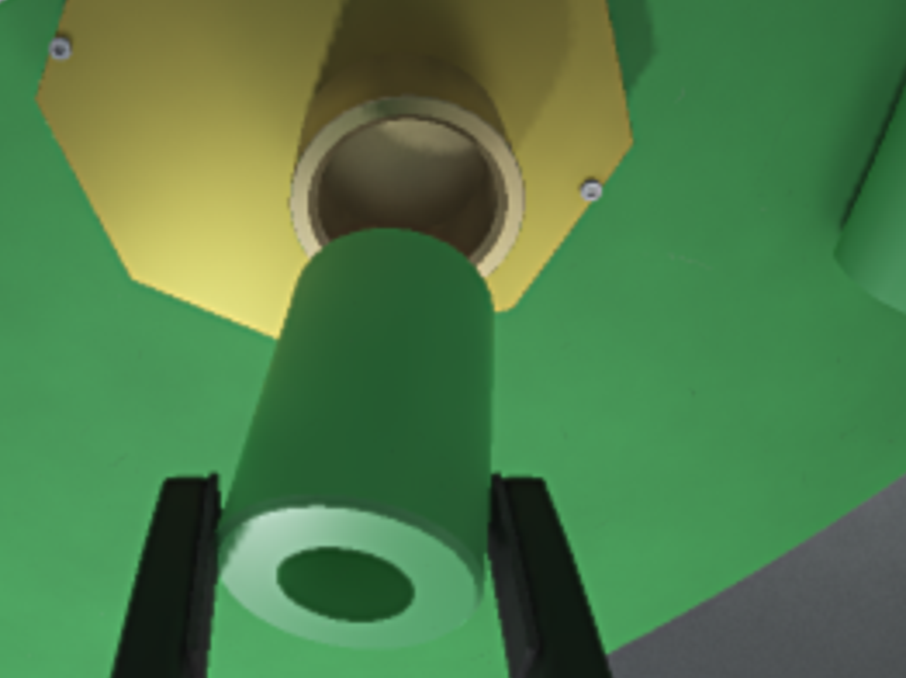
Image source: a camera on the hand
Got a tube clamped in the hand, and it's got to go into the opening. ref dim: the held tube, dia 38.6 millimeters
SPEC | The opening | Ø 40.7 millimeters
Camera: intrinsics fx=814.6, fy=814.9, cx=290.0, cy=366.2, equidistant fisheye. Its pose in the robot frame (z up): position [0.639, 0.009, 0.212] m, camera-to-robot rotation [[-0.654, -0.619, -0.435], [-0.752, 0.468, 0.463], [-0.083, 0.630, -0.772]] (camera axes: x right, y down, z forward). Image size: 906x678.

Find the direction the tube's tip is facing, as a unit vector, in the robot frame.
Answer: [-0.02, -0.13, -0.99]
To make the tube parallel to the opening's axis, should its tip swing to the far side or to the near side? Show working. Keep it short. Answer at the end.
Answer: If it were straight, the tube would be seen about 35° from end-on
It's seen about 39° from end-on
Its tail end leans 39 - 35 = 4° to the far side, so its tip points to the near side
=> far side
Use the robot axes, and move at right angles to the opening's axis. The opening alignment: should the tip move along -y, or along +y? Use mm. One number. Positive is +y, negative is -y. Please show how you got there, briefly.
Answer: Move right ≈ 4.3 mm, along [-0.56, -0.83, 0.00]
Move to the far side ≈ -3.9 mm, along [-0.83, 0.56, 0.00]
y: 4.3 × -0.83 + -3.9 × 0.56 = -5.8 mm
=> -5.8
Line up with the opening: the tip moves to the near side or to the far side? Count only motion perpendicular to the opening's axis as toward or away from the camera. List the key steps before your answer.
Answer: Tip at (393, 314), opening at (408, 207)
Gap along the axis ≈ 34.9 mm
Pushed straight in, it lands at (389, 224)
Its miss has a component of 15.3 px to the far side
Scale that way ≈ 3.93 px/mm
Offset = 15.3 / 3.93 = 3.9 mm
=> near side
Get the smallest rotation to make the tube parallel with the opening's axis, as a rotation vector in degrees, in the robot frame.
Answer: [8, -1, 0]
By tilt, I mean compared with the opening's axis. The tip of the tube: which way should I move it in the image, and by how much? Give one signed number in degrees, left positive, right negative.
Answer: 7°
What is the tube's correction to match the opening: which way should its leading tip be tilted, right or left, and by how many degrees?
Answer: Left, 7 degrees
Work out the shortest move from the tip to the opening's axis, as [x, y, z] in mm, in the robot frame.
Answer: [0.9, -5.7, 0.0]
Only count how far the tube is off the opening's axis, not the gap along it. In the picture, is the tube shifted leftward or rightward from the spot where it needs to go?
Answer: It's shifted leftward.
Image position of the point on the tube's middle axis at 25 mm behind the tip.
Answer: (377, 408)
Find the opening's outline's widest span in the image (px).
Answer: 182
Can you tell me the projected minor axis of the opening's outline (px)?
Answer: 160
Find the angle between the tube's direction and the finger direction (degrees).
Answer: 12
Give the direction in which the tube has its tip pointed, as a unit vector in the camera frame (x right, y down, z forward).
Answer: [0.20, -0.67, 0.71]
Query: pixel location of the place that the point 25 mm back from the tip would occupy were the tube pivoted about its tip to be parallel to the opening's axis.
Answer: (395, 402)
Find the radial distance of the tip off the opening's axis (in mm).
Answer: 5.8
